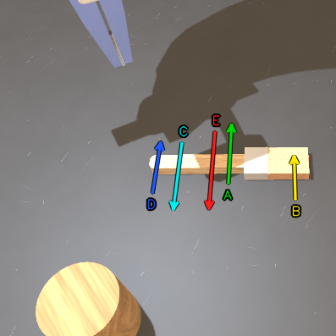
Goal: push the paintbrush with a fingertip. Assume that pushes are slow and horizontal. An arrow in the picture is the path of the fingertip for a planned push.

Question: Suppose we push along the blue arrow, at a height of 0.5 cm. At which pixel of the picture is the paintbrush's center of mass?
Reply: [241, 163]

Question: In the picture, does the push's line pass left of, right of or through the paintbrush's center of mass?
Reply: Left of it

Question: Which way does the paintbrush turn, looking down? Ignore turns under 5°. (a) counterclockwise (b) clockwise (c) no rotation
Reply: b
